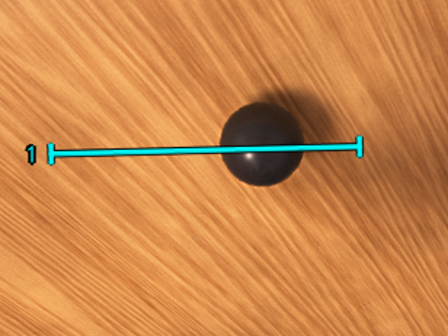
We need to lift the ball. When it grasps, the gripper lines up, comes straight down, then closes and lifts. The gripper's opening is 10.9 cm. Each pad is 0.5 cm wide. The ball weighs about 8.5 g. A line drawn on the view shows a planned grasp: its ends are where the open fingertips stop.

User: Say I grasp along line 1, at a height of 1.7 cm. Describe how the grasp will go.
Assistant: It's held firmly, and lifts cleanly.
